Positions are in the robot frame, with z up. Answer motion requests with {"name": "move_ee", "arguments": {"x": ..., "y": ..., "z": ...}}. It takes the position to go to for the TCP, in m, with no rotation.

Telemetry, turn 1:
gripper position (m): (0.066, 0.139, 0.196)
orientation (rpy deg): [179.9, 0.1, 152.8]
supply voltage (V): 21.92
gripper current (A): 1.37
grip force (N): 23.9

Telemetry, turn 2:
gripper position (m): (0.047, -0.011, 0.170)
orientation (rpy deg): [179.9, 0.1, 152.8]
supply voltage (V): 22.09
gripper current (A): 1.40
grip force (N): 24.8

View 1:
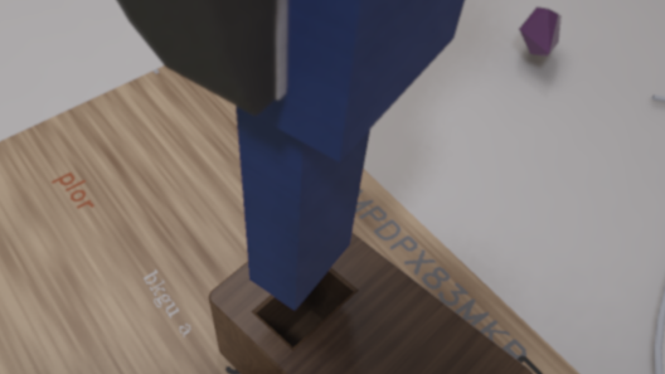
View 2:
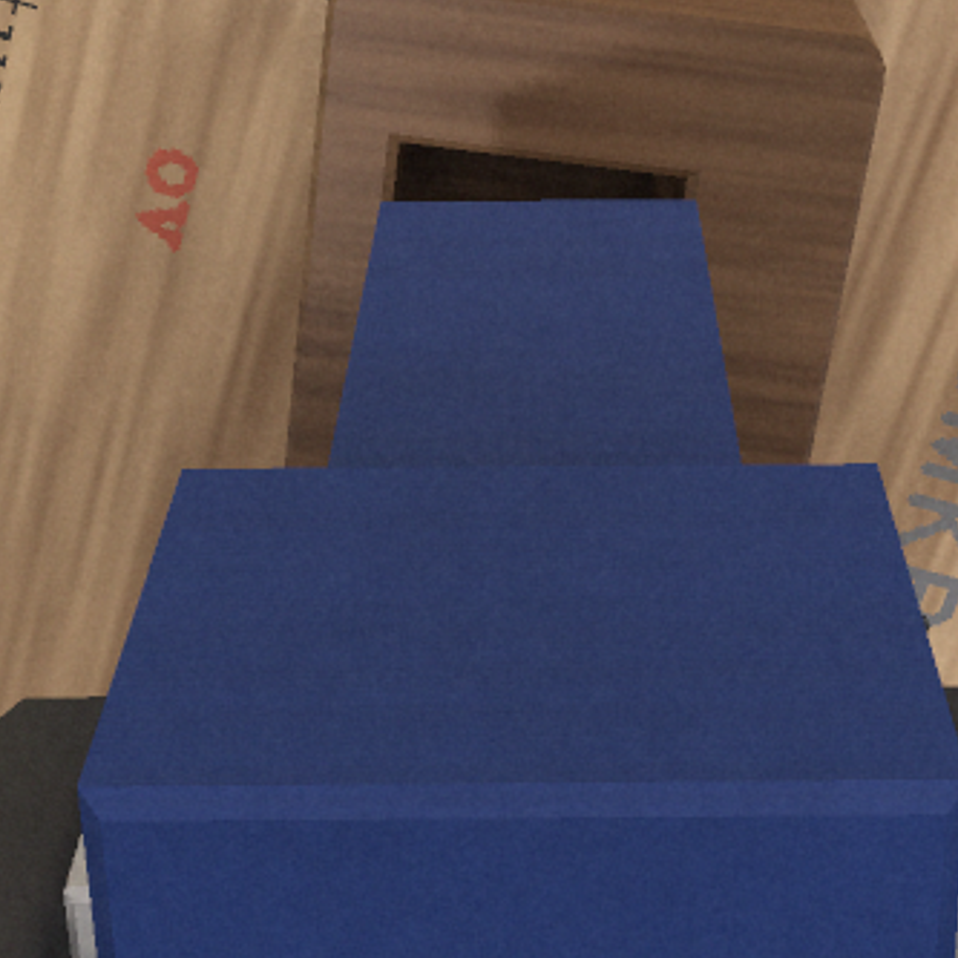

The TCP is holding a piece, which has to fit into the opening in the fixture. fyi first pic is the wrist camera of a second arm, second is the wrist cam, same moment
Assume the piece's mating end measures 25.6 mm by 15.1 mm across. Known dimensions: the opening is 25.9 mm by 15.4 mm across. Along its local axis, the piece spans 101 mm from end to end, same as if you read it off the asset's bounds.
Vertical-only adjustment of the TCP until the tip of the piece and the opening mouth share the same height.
{"name": "move_ee", "arguments": {"x": 0.047, "y": -0.011, "z": 0.153}}
